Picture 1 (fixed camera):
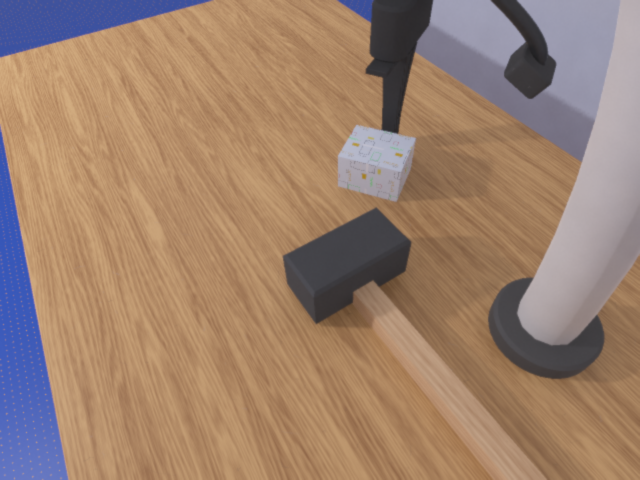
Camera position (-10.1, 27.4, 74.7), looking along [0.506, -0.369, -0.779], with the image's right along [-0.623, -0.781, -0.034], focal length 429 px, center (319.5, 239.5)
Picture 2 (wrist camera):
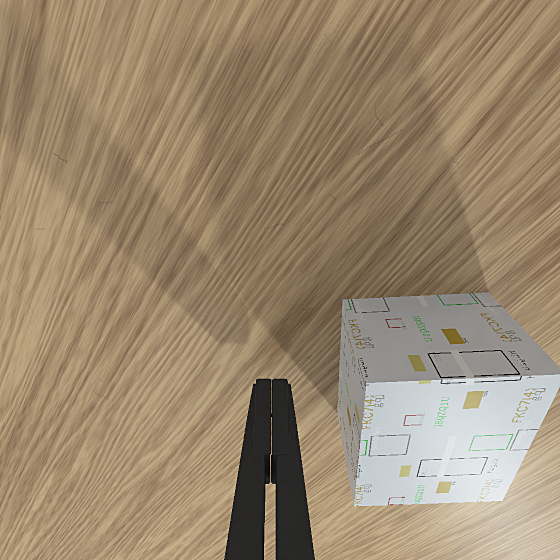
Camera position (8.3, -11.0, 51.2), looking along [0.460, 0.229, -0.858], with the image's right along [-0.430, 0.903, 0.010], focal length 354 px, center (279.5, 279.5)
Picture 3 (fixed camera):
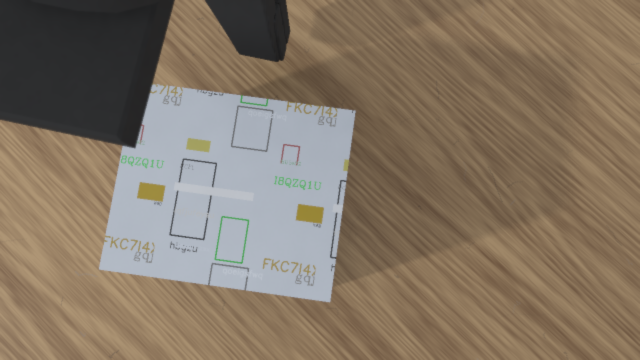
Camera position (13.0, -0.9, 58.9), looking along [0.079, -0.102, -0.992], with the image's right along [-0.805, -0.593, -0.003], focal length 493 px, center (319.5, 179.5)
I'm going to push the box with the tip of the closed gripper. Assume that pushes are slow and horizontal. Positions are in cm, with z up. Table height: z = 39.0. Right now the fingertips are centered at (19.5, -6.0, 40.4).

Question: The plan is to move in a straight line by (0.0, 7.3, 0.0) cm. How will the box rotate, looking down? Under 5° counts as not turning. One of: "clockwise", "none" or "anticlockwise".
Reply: anticlockwise

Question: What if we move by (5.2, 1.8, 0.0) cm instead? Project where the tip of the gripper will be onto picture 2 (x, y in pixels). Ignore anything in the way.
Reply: (261, 467)

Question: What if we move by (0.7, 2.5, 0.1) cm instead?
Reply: (315, 420)

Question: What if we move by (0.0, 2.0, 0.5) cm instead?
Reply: (312, 415)
